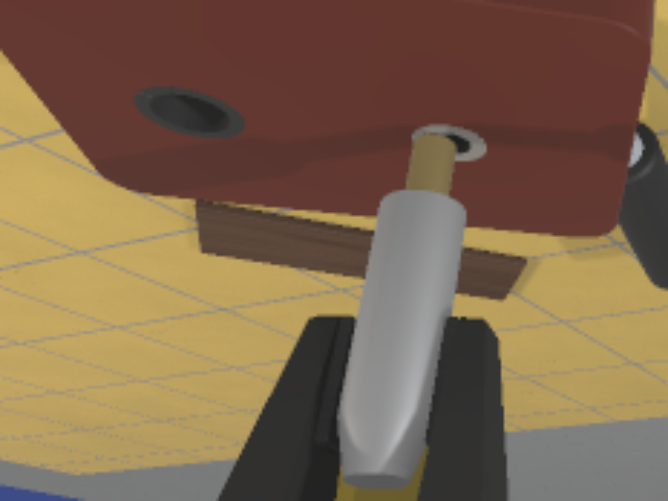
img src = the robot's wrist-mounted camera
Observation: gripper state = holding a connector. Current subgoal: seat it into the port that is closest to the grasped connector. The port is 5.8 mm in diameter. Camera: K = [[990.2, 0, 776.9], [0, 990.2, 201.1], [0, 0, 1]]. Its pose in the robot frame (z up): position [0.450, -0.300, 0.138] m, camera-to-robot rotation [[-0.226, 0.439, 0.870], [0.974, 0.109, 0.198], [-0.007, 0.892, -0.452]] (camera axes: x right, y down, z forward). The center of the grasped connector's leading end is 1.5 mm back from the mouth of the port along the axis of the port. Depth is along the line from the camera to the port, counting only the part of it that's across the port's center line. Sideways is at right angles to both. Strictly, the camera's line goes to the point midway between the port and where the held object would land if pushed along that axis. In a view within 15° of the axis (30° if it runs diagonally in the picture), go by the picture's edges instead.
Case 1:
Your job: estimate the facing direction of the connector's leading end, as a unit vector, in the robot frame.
[0.08, -0.02, -1.00]
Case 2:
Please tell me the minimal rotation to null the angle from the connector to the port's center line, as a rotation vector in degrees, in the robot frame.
[1, 4, 0]
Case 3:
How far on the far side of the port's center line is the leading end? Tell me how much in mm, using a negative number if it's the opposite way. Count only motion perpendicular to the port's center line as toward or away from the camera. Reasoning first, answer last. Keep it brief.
Leading end at [436, 140], port at [449, 143]
Gap along the axis ≈ 1.5 mm
Pushed straight in, it lands at [438, 131]
Its miss has a component of 10.1 px closer to the camera
Scale that way ≈ 3.49 px/mm
Offset = 10.1 / 3.49 = 2.9 mm
=> -2.9
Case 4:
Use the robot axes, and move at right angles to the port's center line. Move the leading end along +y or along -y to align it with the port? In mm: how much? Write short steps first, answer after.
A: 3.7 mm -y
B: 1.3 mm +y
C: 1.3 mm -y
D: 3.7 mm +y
Move right ≈ 1.8 mm, along [0.15, 0.99, 0.00]
Move farther from the camera ≈ 2.9 mm, along [0.99, -0.15, 0.00]
y: 1.8 × 0.99 + 2.9 × -0.15 = 1.3 mm
=> B
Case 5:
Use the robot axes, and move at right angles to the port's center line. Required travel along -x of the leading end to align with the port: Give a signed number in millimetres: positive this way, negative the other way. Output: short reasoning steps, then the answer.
Move right ≈ 1.8 mm, along [0.15, 0.99, 0.00]
Move farther from the camera ≈ 2.9 mm, along [0.99, -0.15, 0.00]
x: 1.8 × 0.15 + 2.9 × 0.99 = 3.1 mm
=> -3.1
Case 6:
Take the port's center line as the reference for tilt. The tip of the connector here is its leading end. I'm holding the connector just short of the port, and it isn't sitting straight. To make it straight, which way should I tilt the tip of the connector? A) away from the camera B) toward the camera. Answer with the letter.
B
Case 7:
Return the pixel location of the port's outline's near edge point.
[451, 133]
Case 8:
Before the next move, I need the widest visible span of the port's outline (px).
44 px
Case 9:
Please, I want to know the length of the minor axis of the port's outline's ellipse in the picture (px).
20 px
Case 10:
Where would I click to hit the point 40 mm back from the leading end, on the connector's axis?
[385, 429]
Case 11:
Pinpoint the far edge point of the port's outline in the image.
[448, 153]
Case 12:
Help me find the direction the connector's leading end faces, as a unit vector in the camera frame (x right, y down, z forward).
[-0.03, -0.86, 0.51]
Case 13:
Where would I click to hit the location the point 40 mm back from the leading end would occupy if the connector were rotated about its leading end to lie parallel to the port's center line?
[380, 435]
